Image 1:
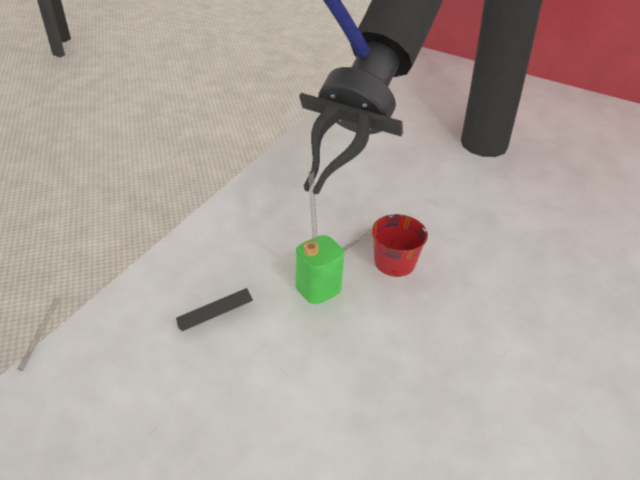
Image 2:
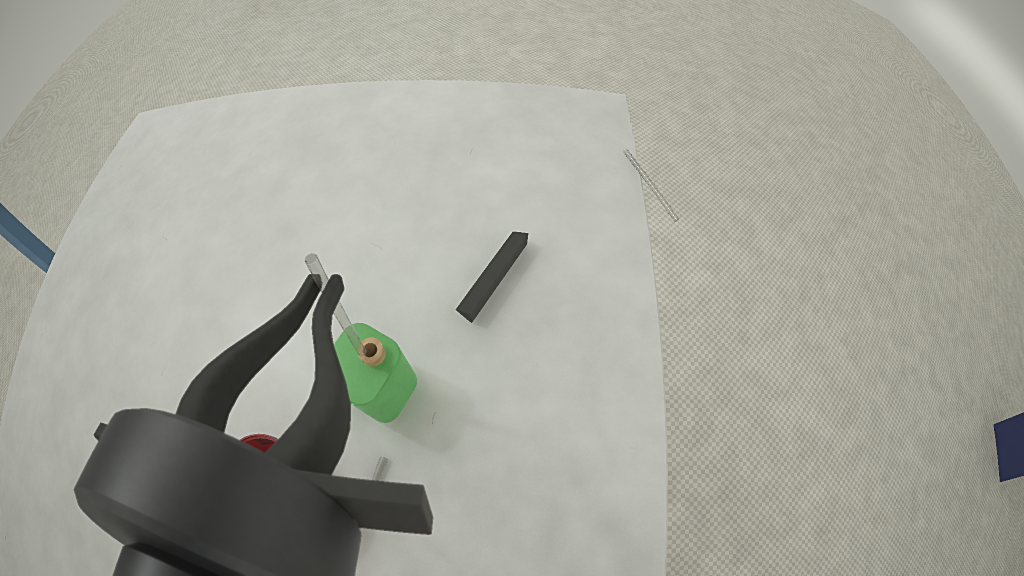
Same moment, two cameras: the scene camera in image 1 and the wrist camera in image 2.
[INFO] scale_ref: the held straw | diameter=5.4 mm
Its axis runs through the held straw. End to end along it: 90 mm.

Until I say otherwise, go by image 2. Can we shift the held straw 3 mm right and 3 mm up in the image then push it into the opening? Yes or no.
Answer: No. Tilt the held straw's upper end 3.0° left and 3.2° down in the image, pivoting on its tip. Then make that move, and guide it straight in.
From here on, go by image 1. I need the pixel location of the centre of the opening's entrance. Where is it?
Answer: [311, 246]
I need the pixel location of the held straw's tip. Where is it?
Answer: [315, 242]
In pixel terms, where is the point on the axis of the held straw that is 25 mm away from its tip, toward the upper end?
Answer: [314, 224]
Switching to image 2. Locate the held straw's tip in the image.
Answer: [361, 352]
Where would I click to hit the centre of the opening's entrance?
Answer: [369, 350]
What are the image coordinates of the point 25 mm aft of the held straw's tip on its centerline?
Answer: [350, 333]
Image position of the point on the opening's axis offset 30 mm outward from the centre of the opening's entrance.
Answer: [354, 329]
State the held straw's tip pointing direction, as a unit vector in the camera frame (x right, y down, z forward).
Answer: [-0.09, 0.50, 0.86]
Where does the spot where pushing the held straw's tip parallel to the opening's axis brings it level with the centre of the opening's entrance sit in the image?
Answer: [364, 354]
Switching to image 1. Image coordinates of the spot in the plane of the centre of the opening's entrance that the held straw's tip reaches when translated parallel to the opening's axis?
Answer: [315, 245]
